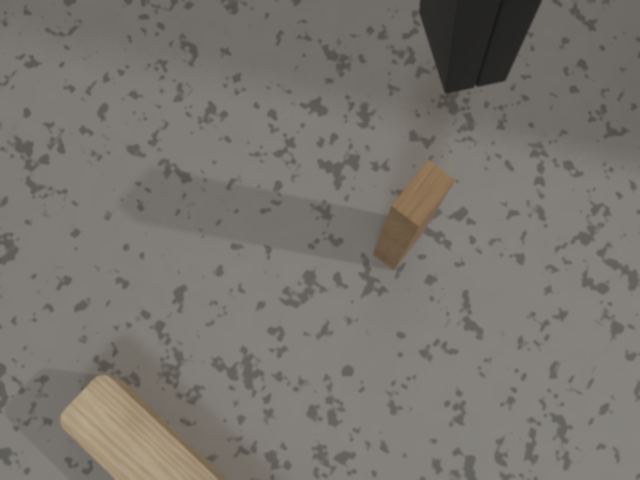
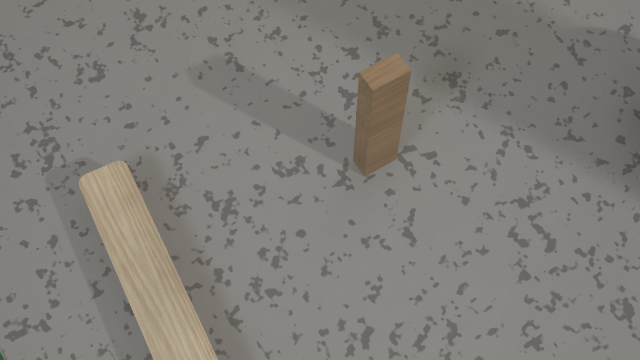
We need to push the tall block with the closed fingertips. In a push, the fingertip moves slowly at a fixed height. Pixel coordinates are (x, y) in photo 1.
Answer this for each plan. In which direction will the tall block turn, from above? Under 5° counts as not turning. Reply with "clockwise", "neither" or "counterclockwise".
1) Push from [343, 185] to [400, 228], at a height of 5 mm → clockwise
